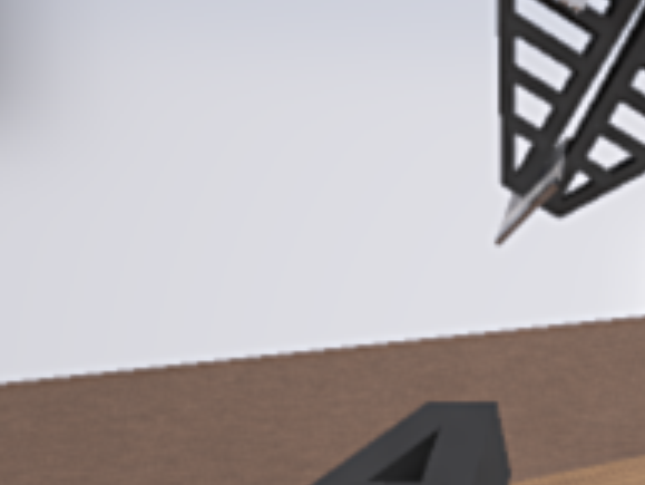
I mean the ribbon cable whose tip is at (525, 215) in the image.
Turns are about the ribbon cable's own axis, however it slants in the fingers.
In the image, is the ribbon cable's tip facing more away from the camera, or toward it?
Toward

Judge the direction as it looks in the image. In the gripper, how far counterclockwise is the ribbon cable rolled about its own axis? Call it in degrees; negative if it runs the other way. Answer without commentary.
-12
